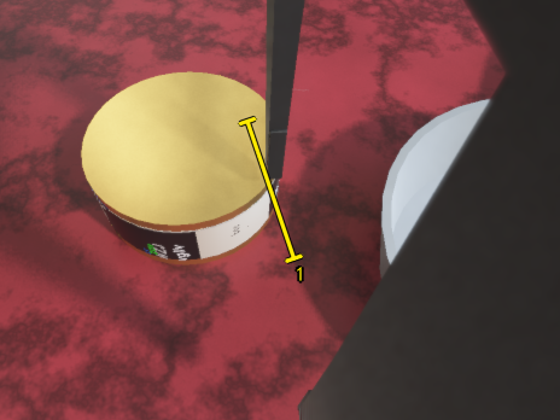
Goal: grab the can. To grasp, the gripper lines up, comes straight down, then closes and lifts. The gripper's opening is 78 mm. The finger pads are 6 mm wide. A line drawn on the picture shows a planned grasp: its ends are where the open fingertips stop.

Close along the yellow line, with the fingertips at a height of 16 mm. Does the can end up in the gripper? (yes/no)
no
